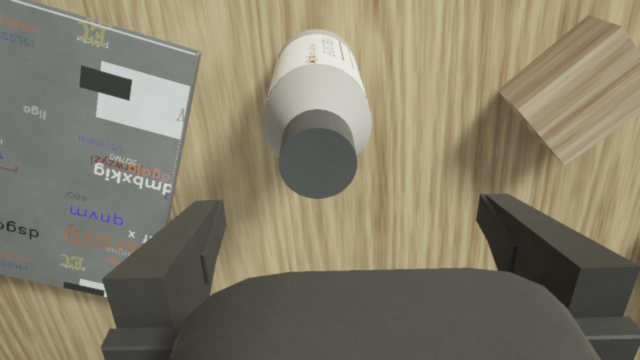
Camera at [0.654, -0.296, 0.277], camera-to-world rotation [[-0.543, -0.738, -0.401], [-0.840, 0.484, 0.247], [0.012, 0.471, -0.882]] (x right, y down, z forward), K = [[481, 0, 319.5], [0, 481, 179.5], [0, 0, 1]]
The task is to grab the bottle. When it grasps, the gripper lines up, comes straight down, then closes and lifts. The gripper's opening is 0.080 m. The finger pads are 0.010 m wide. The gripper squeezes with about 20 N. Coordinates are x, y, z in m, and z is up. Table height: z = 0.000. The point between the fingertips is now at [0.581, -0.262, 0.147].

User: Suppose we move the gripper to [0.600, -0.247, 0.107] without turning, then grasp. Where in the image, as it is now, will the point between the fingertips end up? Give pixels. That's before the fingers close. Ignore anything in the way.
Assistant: [284, 136]

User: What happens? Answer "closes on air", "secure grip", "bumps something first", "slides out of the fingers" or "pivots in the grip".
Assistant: secure grip
